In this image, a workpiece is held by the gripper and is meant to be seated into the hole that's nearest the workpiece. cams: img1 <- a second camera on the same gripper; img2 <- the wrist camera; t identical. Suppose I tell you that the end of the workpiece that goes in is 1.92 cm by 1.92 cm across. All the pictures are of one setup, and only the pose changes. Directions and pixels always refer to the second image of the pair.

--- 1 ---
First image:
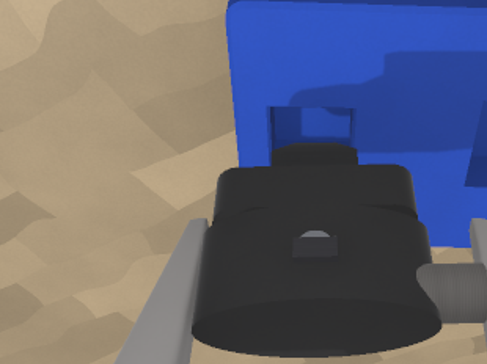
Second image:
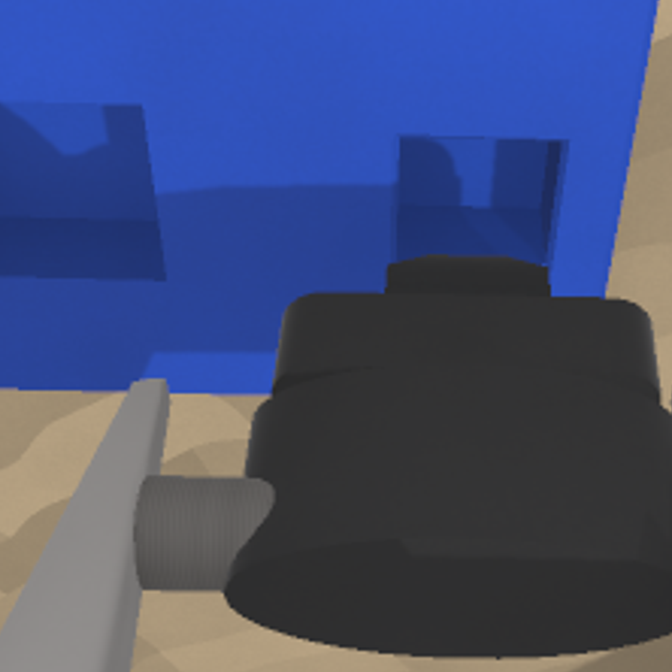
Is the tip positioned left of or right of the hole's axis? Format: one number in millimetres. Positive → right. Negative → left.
-1.6

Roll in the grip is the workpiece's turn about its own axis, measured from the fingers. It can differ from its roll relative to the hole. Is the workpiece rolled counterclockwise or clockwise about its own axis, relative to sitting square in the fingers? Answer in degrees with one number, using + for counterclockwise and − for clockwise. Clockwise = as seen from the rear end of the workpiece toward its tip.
0

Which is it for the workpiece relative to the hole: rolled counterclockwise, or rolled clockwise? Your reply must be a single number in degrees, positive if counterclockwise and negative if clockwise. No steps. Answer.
+2

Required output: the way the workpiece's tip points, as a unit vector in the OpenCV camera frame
[0.03, -0.72, 0.69]

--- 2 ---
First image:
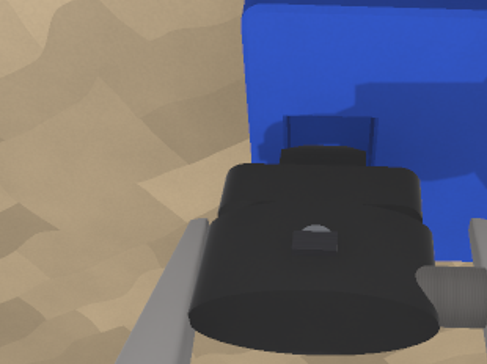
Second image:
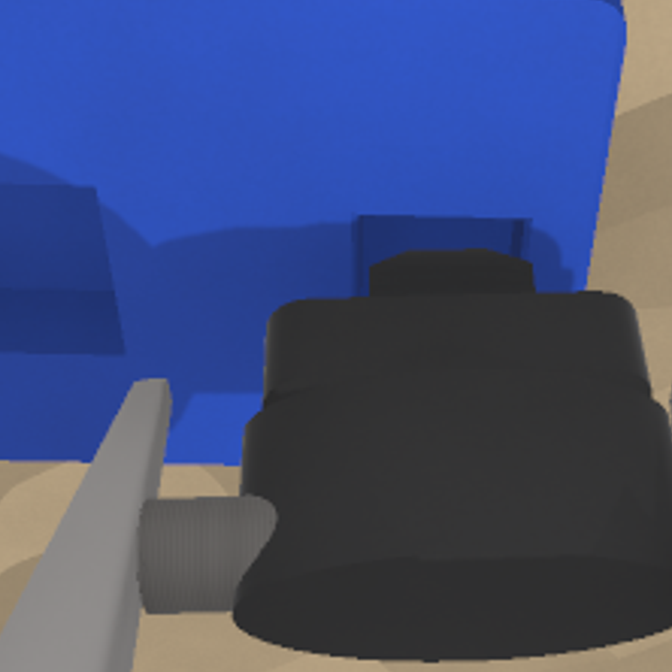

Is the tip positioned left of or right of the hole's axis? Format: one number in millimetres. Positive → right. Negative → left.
+1.0

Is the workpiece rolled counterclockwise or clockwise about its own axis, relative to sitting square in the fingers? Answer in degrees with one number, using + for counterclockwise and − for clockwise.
0

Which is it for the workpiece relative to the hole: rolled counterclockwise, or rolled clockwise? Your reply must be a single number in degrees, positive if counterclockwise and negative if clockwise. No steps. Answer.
+2

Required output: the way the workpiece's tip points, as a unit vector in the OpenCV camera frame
[-0.04, -0.76, 0.65]

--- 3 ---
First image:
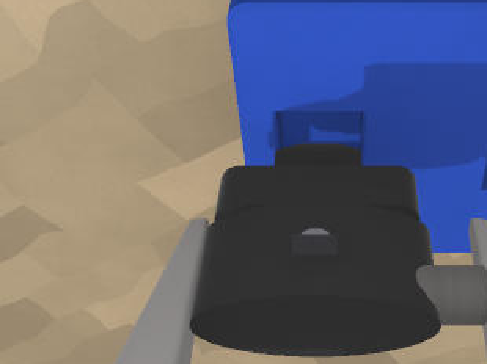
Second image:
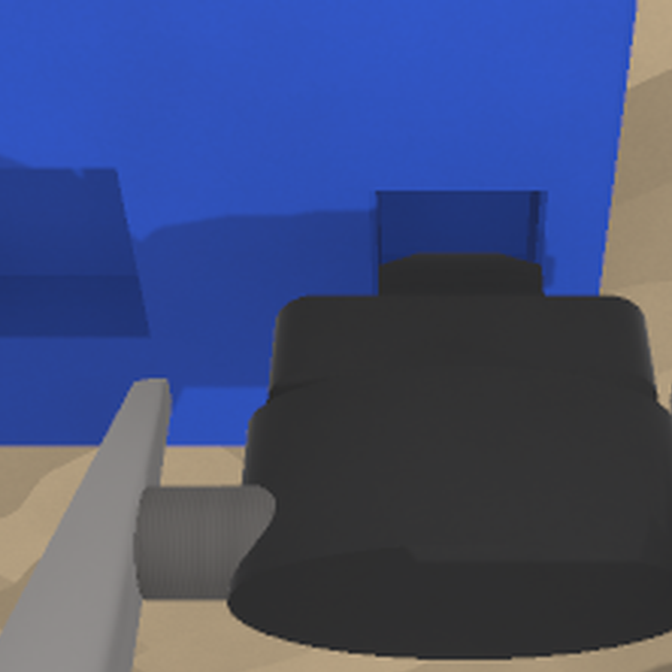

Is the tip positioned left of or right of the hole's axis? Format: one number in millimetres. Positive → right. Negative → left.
0.0

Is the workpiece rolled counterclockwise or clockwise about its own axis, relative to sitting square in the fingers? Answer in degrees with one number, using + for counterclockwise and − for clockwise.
0

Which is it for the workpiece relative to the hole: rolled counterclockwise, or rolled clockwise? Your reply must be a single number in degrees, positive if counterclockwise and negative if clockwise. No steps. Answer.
0

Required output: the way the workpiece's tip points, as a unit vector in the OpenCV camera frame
[0.00, -0.74, 0.68]
